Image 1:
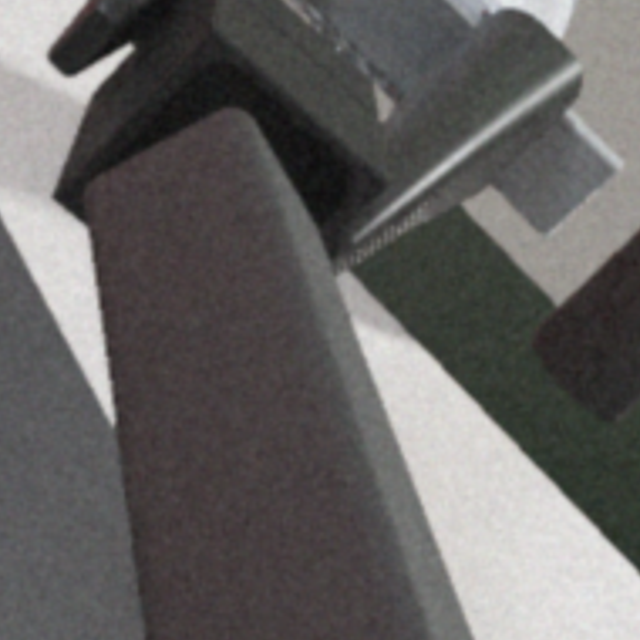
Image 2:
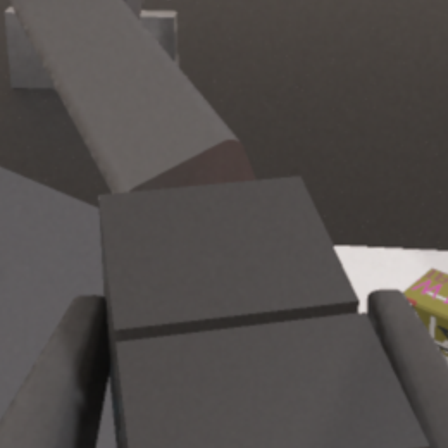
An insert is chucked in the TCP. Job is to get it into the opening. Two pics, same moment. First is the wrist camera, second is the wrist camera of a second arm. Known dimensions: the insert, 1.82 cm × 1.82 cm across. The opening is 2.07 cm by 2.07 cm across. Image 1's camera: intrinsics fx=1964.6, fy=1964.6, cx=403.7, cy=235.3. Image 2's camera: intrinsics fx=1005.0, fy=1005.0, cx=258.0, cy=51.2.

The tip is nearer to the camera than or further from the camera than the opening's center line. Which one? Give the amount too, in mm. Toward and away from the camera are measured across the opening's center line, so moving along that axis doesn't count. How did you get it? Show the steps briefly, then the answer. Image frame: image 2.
Image 2: tip at (200, 213), opening at (201, 268)
Image 1: tip at (202, 218), opening at (221, 192)
Let g be the gap along the axis, d the offset away from image 2's camera, and s the offset to the right in image 2
s ≈ 1.8 mm
In image 2 it looks 7.2 mm out along the axis: 0.6 g - 0.8 d + 0.01 s = 7.2
In image 1 it looks 2.7 mm out along the axis: 0.29 g + 0.64 d - 0.71 s = 2.7
Solving: g = 12.6 mm, d = 0.5 mm
Final answer: Further, 0.5 mm
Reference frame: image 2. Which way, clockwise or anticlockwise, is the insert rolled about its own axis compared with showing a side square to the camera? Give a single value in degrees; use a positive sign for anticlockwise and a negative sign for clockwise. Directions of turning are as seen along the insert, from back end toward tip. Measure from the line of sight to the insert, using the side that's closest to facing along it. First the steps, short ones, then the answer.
Across its tip, its midline runs from (141, 244) to (257, 183)
Square to the camera, that would run from (145, 251) to (254, 176)
So it's rolled about 8° anticlockwise
Final answer: 8
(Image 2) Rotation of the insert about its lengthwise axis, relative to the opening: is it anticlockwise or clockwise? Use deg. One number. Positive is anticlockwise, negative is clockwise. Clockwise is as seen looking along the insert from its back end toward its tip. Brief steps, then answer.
Across its tip, its midline runs from (141, 244) to (257, 183)
Matched to the opening, that would run from (137, 226) to (260, 200)
So it's rolled about 19° clockwise
Final answer: -19
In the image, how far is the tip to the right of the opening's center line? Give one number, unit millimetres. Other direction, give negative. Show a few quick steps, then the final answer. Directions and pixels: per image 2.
Tip at (200, 213), opening at (201, 268)
Gap along the axis ≈ 12.7 mm
Pushed straight in, it lands at (215, 266)
Its miss has a component of 13.9 px to the right
Scale that way ≈ 7.87 px/mm
Offset = 13.9 / 7.87 = 1.8 mm
Final answer: 1.8
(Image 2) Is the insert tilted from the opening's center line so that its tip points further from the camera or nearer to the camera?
Further
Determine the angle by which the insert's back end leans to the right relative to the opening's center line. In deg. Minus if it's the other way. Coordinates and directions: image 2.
-11
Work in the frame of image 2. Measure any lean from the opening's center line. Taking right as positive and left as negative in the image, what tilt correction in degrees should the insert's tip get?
-11°
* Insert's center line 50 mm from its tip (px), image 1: (277, 497)
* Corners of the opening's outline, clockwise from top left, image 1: (213, 53), (362, 186), (229, 324), (79, 198)
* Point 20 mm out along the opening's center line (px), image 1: (214, 254)
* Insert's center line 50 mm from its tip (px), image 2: (105, 70)
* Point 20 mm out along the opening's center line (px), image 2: (180, 187)
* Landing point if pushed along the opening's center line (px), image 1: (207, 181)
